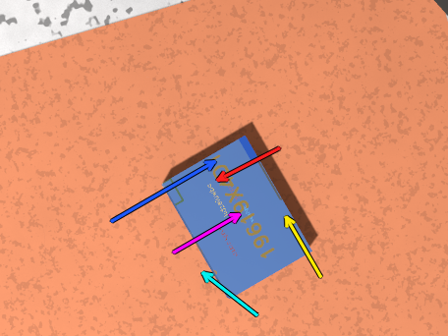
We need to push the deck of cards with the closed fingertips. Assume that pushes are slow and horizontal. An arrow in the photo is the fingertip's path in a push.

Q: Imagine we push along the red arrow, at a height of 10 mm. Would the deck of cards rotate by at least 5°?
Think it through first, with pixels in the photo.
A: The push goes from (279, 148) to (218, 179).
In the photo, it goes mostly left.
The center of mass is at (235, 217).
The push's line passes above the center of mass.
Pushing left, above the center of mass, turns it counterclockwise.
Answer: Yes.
